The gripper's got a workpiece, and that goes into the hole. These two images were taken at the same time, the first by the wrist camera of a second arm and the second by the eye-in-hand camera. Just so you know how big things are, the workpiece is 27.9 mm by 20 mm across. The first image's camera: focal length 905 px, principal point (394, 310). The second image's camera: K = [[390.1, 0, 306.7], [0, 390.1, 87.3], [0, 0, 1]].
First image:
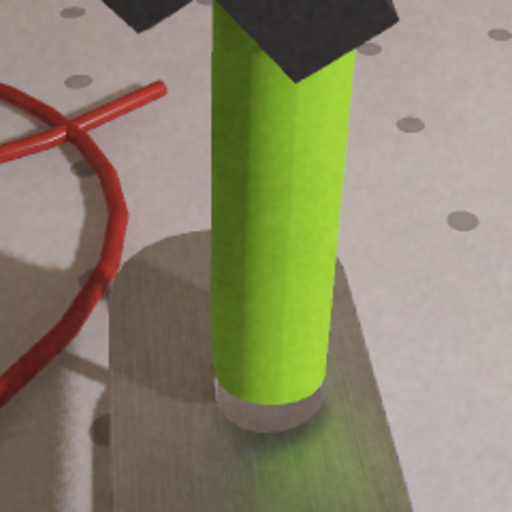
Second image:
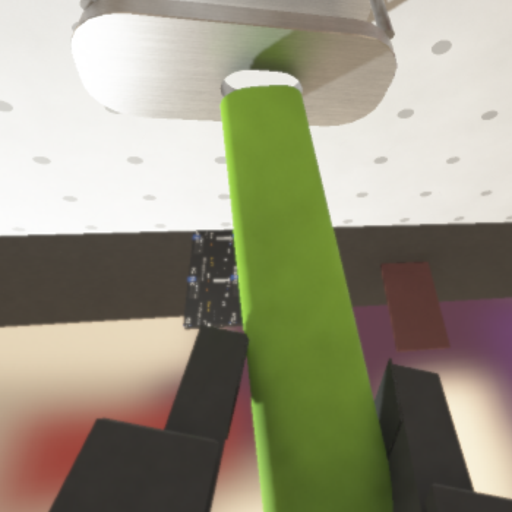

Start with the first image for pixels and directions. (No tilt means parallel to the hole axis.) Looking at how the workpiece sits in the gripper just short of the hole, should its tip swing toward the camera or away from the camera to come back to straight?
Its tip should swing 9° away from the camera.
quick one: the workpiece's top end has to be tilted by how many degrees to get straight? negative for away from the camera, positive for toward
+9°
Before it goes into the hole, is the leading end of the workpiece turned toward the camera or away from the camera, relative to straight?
toward
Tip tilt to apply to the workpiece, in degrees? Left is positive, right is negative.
-6°
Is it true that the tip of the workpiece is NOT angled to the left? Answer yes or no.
no
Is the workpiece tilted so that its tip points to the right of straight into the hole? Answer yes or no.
no
